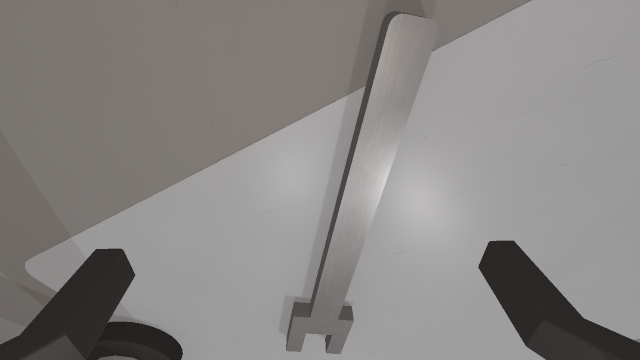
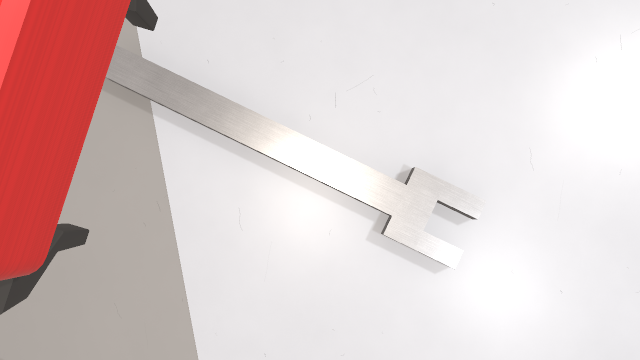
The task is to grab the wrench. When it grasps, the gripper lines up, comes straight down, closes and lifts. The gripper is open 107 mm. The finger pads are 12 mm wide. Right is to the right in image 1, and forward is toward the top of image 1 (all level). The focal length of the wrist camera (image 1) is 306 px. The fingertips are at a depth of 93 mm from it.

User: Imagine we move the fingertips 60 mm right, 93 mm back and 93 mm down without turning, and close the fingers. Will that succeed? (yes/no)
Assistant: yes

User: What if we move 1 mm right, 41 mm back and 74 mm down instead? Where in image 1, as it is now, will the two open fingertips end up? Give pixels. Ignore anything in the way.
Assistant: (217, 212) and (402, 209)

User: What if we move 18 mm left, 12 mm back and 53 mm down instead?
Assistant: (154, 192) and (384, 189)

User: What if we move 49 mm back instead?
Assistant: (173, 351) and (447, 342)

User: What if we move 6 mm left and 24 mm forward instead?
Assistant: (73, 198) and (486, 192)
